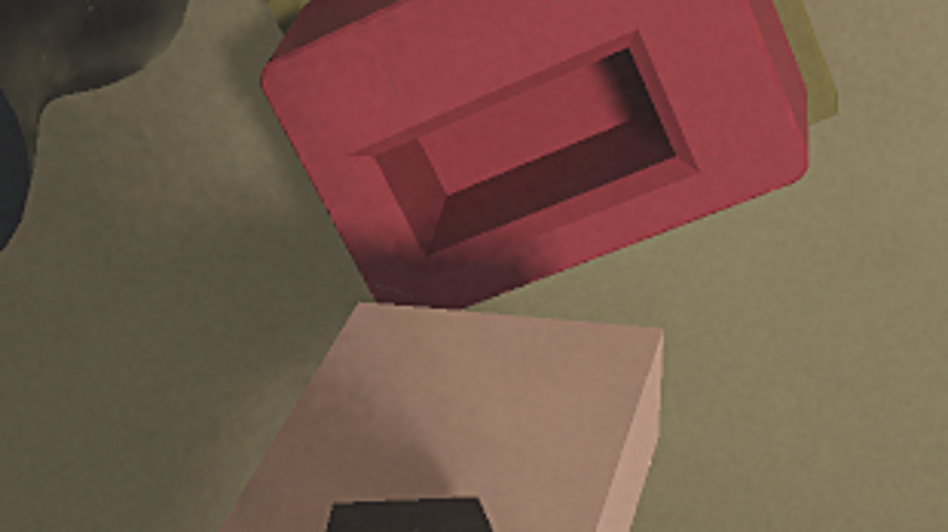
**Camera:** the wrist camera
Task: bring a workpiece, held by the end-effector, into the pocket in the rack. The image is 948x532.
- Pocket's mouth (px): (520, 163)
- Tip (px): (508, 367)
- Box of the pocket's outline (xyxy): [370, 53, 675, 263]
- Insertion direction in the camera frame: [0.21, -0.57, 0.80]
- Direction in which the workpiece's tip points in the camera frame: [0.32, -0.58, 0.75]
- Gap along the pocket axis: 0.035 m
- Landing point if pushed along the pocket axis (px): (545, 215)
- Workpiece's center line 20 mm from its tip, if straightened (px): (482, 477)
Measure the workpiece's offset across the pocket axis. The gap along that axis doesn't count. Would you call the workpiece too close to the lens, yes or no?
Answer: No
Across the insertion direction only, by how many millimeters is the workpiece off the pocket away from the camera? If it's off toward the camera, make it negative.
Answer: +5 mm
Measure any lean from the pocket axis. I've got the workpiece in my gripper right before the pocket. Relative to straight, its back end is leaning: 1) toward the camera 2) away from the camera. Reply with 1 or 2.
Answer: 2
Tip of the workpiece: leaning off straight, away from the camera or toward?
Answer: Toward
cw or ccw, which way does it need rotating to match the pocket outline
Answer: ccw
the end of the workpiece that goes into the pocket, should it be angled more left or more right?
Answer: left
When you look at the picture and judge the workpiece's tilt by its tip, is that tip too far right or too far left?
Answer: The tip is too far right.
